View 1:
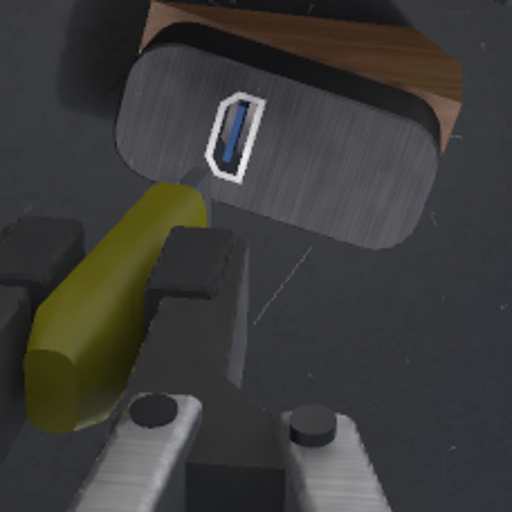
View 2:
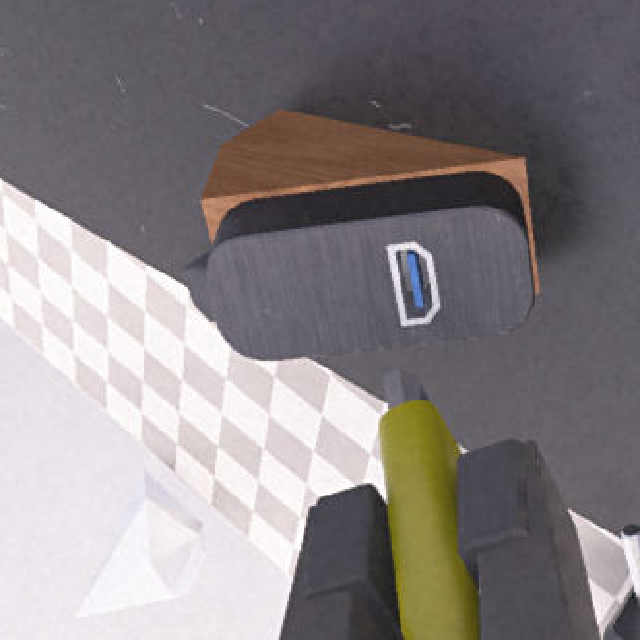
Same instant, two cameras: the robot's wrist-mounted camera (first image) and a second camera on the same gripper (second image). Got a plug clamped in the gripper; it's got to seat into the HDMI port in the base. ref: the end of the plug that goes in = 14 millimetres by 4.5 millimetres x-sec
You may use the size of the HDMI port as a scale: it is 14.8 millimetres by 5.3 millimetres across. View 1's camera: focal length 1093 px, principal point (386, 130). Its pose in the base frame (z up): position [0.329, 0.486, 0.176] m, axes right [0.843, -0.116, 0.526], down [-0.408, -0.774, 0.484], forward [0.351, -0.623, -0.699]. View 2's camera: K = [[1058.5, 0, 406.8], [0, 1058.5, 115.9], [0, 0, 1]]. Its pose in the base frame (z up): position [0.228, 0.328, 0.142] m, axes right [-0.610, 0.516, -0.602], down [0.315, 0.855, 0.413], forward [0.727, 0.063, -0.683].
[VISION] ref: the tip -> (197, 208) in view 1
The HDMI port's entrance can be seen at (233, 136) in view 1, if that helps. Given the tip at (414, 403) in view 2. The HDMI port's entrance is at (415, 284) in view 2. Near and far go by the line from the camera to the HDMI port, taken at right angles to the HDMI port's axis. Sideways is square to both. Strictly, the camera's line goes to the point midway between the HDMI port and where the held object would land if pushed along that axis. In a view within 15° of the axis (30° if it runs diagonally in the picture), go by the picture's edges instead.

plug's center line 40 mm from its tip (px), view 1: (87, 345)
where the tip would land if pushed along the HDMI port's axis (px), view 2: (415, 287)
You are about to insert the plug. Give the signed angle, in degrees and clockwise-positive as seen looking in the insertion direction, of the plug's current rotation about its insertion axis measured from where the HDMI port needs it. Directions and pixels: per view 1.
-15°
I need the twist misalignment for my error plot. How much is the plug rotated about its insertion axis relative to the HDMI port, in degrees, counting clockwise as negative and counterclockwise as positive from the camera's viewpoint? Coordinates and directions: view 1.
15°
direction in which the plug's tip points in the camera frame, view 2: [-0.10, -0.39, 0.91]
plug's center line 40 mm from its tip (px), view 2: (452, 620)
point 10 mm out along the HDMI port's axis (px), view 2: (415, 317)
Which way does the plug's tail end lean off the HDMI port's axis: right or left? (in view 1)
left
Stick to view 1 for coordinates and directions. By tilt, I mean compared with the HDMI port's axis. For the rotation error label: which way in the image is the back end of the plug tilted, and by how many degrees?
Left, 7°
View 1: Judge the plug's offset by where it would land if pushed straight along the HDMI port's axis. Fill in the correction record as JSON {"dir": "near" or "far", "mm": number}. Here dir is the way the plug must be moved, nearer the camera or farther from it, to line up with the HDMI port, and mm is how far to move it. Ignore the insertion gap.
{"dir": "far", "mm": 0.8}
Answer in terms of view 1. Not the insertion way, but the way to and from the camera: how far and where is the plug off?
0.8 mm too close to the camera
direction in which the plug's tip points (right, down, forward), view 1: [0.17, -0.34, 0.93]
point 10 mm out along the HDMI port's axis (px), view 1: (222, 158)
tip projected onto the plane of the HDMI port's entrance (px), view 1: (234, 132)
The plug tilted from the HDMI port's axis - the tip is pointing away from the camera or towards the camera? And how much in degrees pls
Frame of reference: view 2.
away, 1 degree
